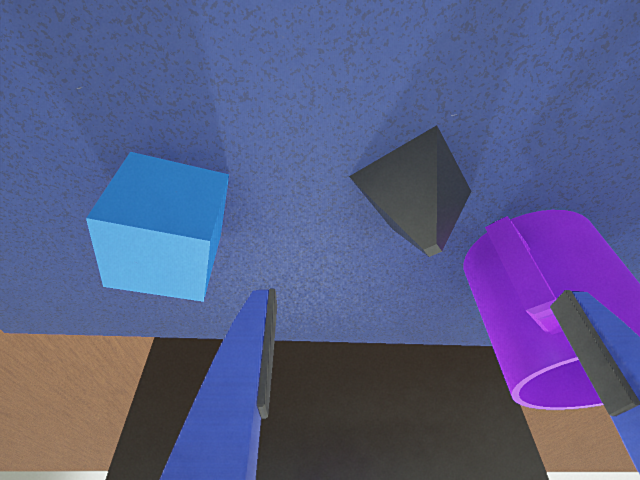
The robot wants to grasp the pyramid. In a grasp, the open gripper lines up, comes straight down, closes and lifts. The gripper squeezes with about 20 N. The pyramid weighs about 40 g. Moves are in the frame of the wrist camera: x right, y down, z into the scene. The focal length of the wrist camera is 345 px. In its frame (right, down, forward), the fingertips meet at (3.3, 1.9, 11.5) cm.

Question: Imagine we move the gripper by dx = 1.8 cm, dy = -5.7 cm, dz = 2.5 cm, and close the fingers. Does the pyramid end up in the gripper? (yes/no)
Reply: no

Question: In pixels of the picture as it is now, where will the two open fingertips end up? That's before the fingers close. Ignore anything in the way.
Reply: (328, 144) and (557, 148)
